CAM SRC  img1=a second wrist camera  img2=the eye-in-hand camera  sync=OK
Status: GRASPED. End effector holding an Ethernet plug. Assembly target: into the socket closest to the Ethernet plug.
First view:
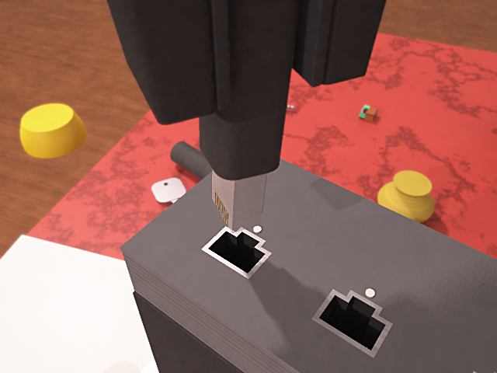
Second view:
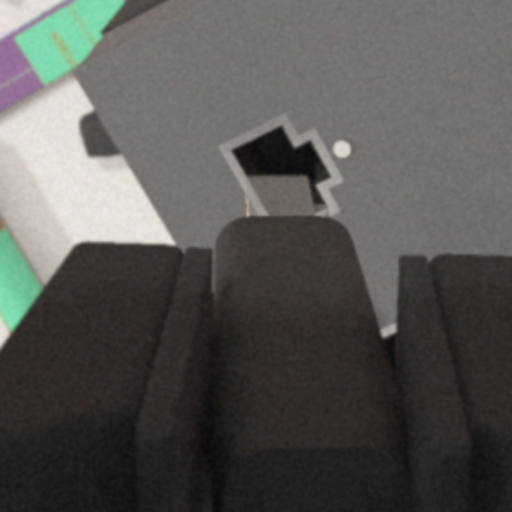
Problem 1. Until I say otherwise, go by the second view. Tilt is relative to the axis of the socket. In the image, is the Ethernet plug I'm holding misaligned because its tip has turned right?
No
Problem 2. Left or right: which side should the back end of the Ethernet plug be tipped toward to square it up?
Left
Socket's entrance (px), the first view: [236, 251]
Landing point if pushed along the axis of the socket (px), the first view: [236, 251]
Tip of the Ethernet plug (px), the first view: [235, 212]
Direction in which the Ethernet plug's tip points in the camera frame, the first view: [-0.06, 0.76, 0.65]
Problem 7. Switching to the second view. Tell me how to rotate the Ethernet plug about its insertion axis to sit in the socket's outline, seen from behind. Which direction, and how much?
Counterclockwise, 29 degrees
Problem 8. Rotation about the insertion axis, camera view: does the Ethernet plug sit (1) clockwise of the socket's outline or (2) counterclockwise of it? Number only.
1
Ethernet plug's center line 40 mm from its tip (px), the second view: [303, 440]
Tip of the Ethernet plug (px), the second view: [275, 225]
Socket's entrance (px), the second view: [279, 178]
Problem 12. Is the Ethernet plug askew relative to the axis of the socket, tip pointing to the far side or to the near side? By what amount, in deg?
Far side, 3°
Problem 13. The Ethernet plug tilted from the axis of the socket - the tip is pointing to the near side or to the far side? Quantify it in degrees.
Far side, 3°
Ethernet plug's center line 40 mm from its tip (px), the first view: [245, 29]
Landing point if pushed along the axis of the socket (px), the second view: [279, 178]
